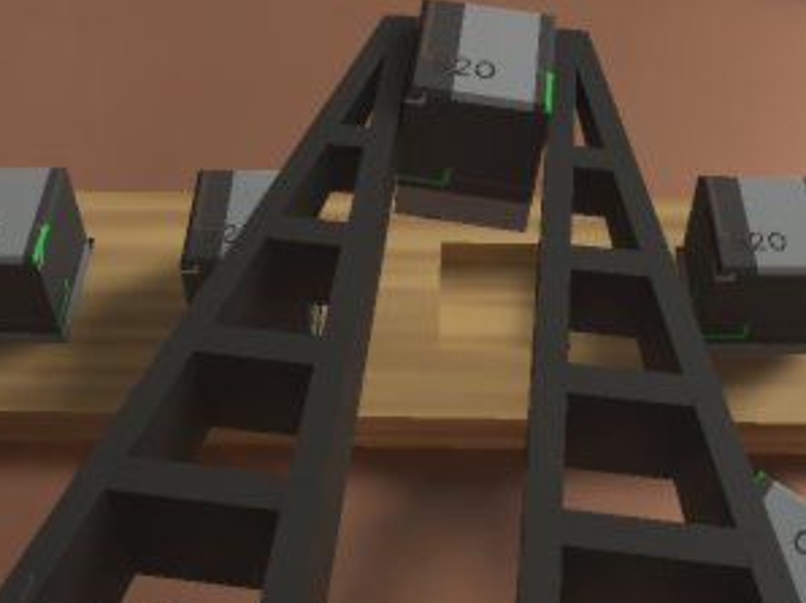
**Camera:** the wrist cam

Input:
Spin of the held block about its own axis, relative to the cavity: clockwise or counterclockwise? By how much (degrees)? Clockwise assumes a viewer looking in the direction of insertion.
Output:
clockwise, 6°

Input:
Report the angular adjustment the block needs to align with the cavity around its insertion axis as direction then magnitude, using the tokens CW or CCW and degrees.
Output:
CCW 6

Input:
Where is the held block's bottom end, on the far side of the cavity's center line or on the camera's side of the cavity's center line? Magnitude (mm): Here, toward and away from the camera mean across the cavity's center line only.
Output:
camera's side, 2.0 mm

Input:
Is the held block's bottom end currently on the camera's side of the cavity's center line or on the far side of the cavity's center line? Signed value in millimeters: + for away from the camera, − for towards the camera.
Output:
-2.0

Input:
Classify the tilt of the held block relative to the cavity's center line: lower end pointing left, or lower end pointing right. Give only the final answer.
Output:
left
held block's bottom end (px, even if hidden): [465, 176]
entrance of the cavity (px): [502, 294]
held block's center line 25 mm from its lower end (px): [483, 52]
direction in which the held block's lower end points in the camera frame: [-0.07, 0.75, 0.66]
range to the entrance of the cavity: 20.6 cm
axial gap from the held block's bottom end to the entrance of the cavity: 31.0 mm
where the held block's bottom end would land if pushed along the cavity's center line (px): [460, 301]
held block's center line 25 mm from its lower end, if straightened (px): [469, 52]
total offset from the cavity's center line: 7.0 mm
